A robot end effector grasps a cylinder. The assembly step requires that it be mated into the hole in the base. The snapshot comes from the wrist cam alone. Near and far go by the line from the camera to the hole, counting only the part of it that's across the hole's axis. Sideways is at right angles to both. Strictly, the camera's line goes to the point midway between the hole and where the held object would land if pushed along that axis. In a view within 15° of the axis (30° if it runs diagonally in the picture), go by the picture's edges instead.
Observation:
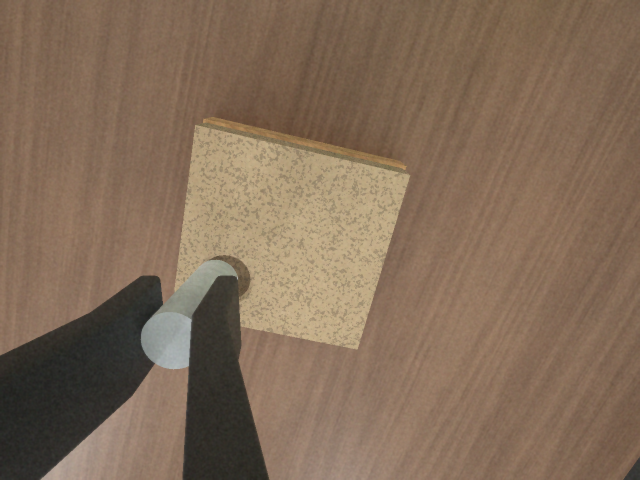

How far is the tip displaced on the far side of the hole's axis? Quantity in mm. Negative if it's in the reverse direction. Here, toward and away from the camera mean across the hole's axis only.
-4.4
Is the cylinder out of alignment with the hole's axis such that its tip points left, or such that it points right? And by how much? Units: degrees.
2.6° right
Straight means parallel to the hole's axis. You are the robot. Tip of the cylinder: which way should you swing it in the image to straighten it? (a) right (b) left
b
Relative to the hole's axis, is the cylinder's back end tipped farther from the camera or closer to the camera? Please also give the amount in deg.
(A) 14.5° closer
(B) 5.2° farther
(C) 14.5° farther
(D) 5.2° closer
D
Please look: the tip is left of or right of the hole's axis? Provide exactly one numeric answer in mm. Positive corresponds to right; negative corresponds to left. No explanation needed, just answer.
-2.7
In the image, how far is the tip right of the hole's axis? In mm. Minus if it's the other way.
-2.7
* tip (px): (216, 280)
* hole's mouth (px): (225, 279)
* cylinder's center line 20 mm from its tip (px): (201, 301)
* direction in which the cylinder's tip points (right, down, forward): [0.00, -0.23, 0.97]
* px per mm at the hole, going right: 2.6
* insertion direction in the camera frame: [0.00, -0.33, 0.94]
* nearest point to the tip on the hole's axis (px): (217, 293)
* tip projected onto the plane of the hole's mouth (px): (223, 267)
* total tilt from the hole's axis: 5.8°
